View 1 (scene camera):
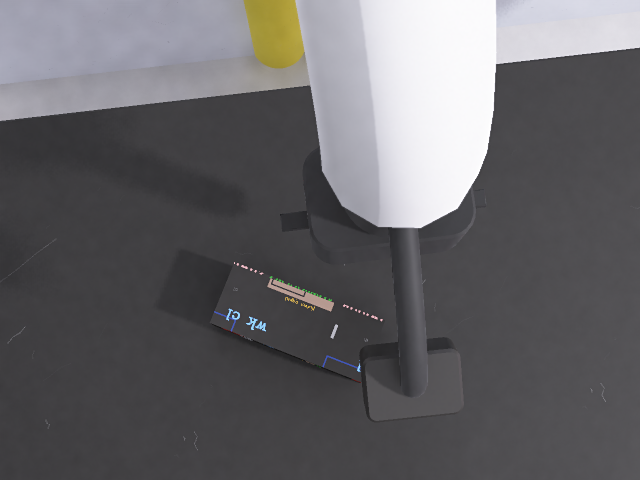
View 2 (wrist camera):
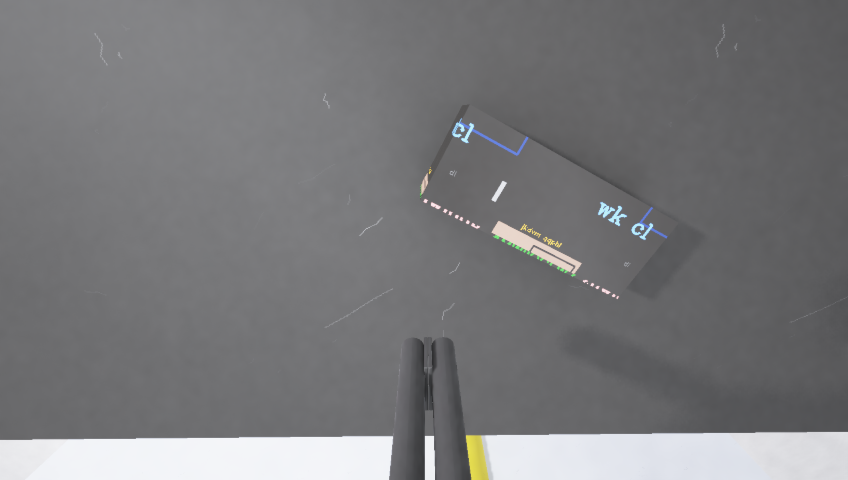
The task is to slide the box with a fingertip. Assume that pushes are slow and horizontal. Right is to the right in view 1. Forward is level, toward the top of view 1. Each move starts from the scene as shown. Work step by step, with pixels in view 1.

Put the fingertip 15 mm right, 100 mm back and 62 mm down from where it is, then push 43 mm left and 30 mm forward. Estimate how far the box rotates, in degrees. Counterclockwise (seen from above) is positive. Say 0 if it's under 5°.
Center of mass: (298, 323)
Path: (392, 389) to (332, 348)
The line of the push goes through the center of mass.
That leaves almost no lever to turn it.
Answer: 0

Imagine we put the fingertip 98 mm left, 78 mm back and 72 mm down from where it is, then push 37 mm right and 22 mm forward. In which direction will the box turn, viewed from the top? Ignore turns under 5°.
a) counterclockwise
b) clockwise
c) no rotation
Center of mass: (298, 323)
Path: (236, 359) to (288, 330)
The line of the push goes through the center of mass.
The fingertip meets that side 39° from head-on, so it slides along it, and the force ends up left of the center of mass.
That turns it clockwise.
Answer: b

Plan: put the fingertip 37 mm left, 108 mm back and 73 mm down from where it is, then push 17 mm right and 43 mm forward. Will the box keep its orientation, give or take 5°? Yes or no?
Center of mass: (298, 323)
Path: (320, 401) to (343, 342)
Looking along the push, its line passes 36 mm right of the center of mass.
Pushing on the right turns it counterclockwise.
Answer: No
